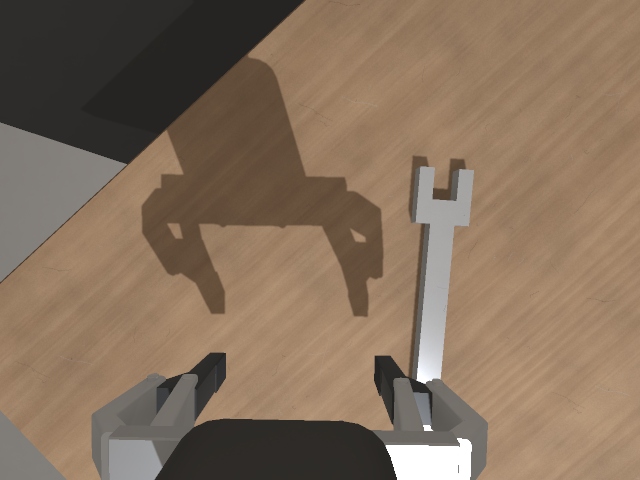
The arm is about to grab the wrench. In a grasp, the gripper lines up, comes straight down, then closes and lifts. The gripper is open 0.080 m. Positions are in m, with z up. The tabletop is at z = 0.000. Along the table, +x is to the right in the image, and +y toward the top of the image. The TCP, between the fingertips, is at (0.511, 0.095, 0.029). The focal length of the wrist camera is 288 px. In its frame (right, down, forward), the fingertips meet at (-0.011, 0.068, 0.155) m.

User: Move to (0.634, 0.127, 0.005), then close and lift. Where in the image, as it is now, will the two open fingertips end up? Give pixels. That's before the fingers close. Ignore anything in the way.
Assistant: (438, 295) and (568, 297)

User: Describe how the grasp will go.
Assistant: A finger hits the wrench on the way in.

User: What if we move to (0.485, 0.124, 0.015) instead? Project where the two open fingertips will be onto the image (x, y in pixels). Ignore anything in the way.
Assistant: (189, 303) and (325, 306)
